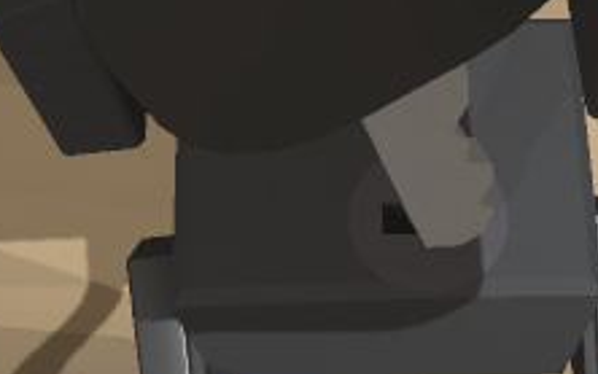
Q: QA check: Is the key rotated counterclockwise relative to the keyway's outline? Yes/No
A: Yes
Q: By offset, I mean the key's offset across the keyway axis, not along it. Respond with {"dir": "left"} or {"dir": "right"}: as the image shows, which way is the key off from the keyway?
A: {"dir": "right"}
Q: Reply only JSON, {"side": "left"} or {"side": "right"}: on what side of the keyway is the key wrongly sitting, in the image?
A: {"side": "right"}
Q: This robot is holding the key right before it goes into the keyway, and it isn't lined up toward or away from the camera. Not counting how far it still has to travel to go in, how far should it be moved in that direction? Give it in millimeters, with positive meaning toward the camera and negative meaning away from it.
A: -1.2 mm
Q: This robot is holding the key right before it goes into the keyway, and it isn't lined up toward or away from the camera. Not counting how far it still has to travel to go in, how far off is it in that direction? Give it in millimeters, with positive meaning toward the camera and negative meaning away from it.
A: +1.2 mm
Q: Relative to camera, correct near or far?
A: Far
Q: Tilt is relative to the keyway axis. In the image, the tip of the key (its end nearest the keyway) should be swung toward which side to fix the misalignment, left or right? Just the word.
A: left
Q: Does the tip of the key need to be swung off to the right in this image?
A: No.
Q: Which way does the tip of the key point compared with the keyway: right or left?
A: Right
